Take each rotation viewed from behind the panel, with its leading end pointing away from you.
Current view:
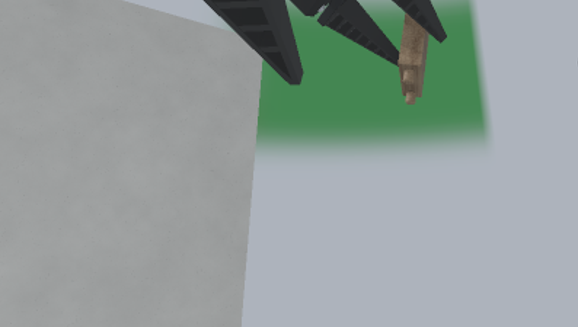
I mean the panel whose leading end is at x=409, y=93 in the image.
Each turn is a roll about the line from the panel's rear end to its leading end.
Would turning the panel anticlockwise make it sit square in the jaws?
Yes
